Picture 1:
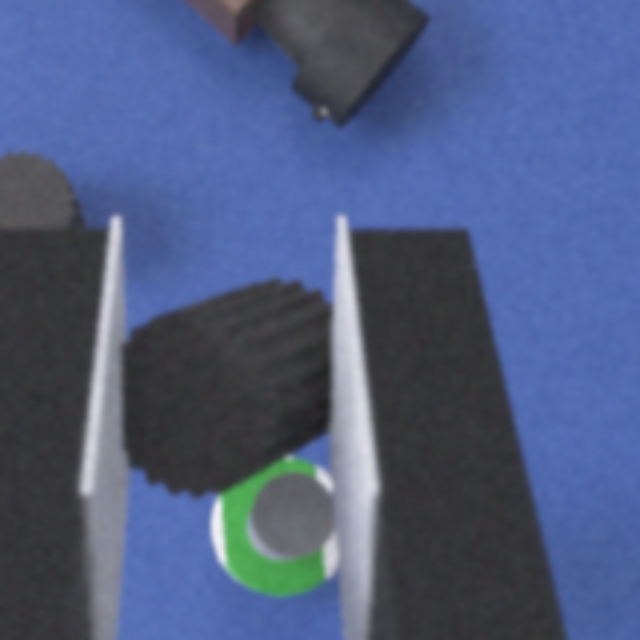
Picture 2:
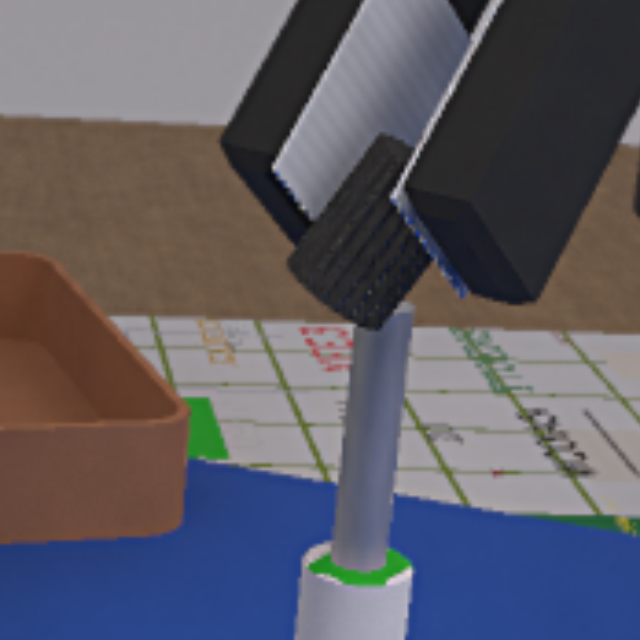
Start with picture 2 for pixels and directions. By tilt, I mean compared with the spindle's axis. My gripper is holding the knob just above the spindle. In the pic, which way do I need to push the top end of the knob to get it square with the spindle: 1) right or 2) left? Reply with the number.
2
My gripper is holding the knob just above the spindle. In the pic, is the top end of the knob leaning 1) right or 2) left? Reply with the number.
1
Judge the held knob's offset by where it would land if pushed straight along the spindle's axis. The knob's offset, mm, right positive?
-6.9 mm
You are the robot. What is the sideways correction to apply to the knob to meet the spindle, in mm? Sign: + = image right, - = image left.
+6.9 mm
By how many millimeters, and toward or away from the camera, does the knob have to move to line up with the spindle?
11.5 mm away from the camera.
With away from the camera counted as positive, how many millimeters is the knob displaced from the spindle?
-11.5 mm
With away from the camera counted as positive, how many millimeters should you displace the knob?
11.5 mm
